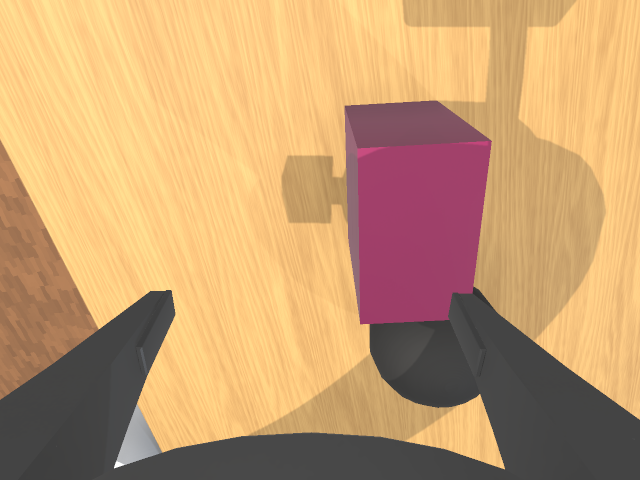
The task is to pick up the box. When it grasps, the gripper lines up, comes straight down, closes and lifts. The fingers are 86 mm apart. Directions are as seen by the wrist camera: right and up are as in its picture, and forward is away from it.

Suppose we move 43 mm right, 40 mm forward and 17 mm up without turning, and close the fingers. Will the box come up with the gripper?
Yes

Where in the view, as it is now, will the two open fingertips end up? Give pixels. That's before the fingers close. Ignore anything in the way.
[313, 244] and [525, 247]

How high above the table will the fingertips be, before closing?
70 mm
